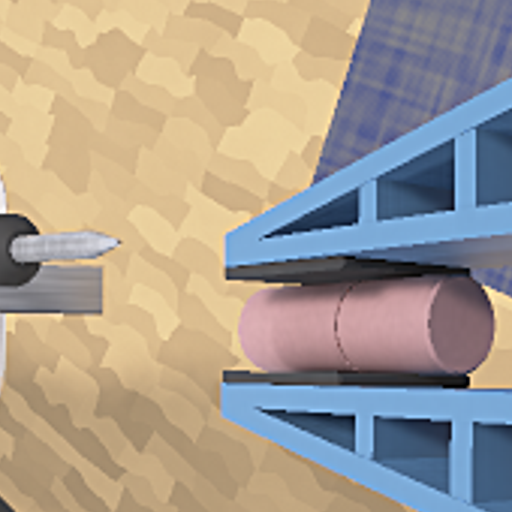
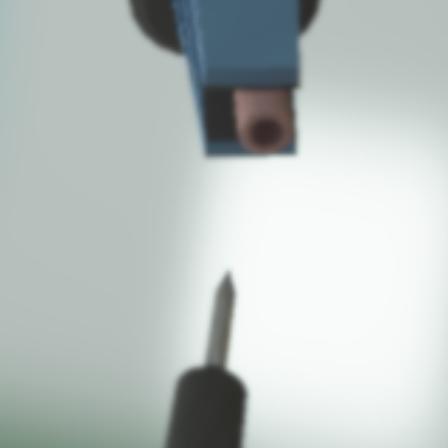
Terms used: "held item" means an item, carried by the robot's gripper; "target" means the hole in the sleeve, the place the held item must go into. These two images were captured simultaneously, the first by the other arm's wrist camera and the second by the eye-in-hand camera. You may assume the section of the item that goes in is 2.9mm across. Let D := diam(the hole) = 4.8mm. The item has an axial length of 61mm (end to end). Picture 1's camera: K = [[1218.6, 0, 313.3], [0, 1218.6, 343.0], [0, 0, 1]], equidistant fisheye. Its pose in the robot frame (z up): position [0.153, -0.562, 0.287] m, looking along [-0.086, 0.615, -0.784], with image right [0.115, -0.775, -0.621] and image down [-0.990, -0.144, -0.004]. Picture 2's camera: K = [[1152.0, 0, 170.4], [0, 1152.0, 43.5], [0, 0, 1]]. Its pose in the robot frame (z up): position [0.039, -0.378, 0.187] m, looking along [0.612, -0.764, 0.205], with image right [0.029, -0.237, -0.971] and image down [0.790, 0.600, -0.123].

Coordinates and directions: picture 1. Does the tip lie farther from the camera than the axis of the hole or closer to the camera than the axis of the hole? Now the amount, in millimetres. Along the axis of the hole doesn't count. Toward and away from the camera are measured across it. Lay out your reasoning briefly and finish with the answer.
Picture 1: tip at [119, 242], hole at [270, 329]
Picture 2: tip at [229, 269], hole at [266, 133]
Let g be the gap along the axis, d the offset away from picture 1's camera, and s the offset downward in picture 1
s ≈ -9.4 mm
In picture 1 it looks 14.6 mm out along the axis: 0.58 g - 0.81 d - 0.06 s = 14.6
In picture 2 it looks 16.4 mm out along the axis: 0.56 g + 0.21 d - 0.8 s = 16.4
Solving: g = 17.6 mm, d = -4.7 mm
Answer: Closer, 4.7 mm
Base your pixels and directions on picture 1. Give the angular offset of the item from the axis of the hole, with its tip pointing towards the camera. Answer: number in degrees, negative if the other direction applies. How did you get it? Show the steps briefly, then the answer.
Tip at [119, 242]
20 mm back along its center line: [13, 250]
If it were straight, that would be at [34, 256]
The difference has a component of 21.9 px closer to the camera
At about 8.09 px/mm, that's 21.9 / 8.09 = 2.7 mm
Its rear end leans asin(2.7 / 20) = 8° that way, so its tip points farther from the camera
Answer: -8
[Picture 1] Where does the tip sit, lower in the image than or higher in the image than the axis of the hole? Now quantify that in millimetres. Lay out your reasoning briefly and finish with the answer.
Tip at [119, 242], hole at [270, 329]
Gap along the axis ≈ 17.6 mm
Pushed straight in, it lands at [218, 226]
Its miss has a component of 107.4 px up in the image
Scale that way ≈ 11.47 px/mm
Offset = 107.4 / 11.47 = 9.4 mm
Answer: Higher, 9.4 mm
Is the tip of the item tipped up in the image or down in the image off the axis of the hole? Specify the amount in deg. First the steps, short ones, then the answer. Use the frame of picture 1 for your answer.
Tip at [119, 242]
20 mm back along its center line: [13, 250]
If it were straight, that would be at [34, 256]
The difference has a component of 7.7 px up in the image
At about 8.95 px/mm, that's 7.7 / 8.95 = 0.9 mm
Its rear end leans asin(0.9 / 20) = 3° that way, so its tip points down in the image
Answer: Down, 3°
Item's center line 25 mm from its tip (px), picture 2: [206, 426]
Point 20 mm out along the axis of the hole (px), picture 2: [278, 225]
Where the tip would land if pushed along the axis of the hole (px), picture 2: [223, 185]
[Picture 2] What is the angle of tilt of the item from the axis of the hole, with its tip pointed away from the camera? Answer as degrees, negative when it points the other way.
-1
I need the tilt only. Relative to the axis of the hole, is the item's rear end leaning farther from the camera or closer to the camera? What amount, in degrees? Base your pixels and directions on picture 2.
Farther, 1°
